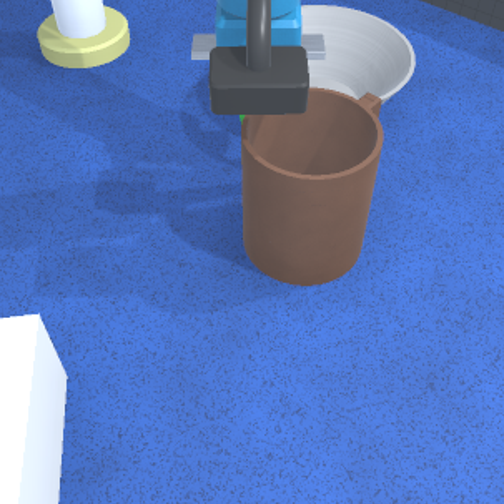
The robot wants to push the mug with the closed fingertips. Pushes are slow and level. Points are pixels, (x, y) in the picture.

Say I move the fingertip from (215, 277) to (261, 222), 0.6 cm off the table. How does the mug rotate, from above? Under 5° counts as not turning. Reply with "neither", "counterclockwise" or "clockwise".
clockwise
